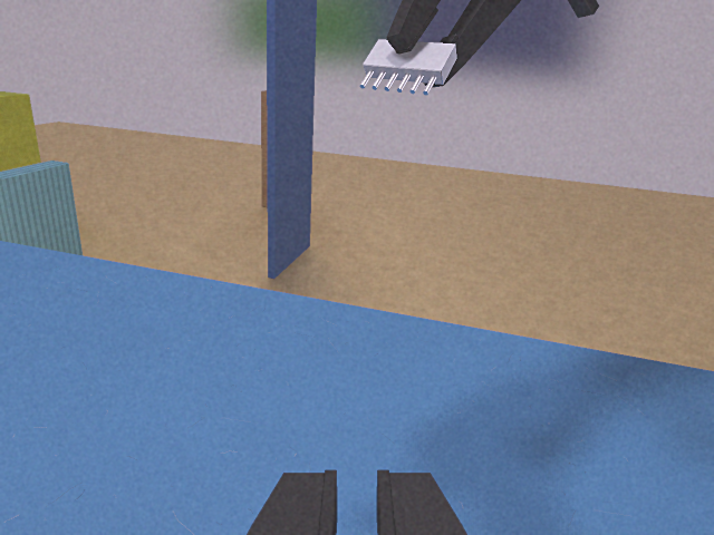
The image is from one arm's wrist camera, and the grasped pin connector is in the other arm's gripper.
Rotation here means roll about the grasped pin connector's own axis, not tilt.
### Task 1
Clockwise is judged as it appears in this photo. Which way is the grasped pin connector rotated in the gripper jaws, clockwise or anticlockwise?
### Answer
clockwise
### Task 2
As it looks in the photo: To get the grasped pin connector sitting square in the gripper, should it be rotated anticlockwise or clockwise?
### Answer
anticlockwise
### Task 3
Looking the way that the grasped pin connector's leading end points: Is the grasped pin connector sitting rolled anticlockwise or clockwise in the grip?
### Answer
anticlockwise
